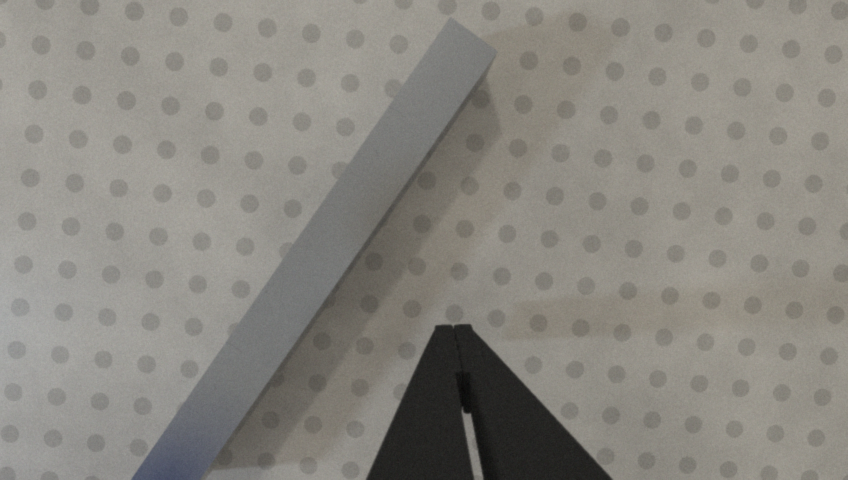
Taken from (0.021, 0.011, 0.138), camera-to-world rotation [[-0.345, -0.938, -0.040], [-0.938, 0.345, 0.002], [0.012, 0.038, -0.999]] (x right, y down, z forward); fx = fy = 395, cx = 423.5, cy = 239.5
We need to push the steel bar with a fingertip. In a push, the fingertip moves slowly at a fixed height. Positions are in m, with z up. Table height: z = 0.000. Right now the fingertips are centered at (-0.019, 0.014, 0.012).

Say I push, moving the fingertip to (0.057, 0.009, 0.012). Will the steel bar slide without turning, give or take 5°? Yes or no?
No

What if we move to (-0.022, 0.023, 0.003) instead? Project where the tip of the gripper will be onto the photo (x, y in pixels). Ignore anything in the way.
(429, 351)
